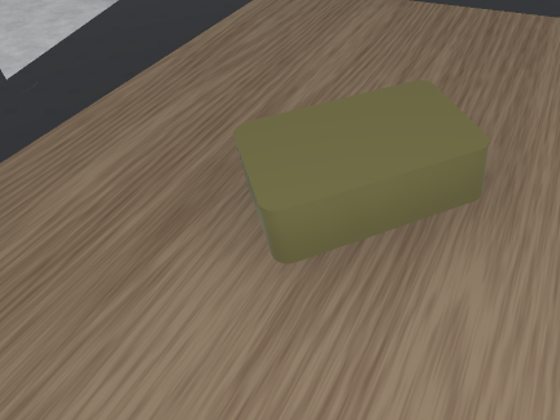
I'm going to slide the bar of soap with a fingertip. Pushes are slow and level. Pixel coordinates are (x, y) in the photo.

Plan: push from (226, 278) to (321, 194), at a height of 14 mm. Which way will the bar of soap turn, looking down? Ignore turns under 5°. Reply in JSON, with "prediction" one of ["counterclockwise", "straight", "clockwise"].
{"prediction": "straight"}
